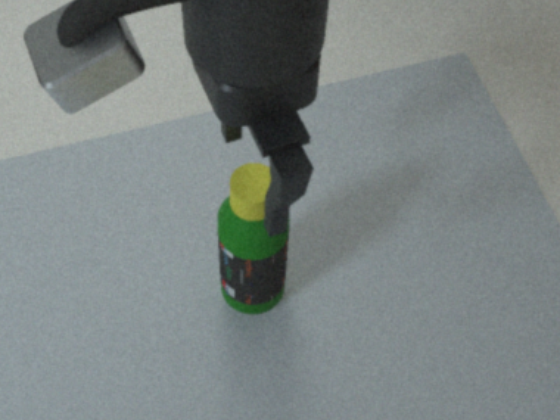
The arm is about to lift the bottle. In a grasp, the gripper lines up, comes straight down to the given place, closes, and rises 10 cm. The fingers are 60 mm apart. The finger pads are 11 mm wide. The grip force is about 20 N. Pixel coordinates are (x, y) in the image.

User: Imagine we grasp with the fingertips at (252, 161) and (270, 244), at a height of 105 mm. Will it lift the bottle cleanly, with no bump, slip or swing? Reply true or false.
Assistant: true
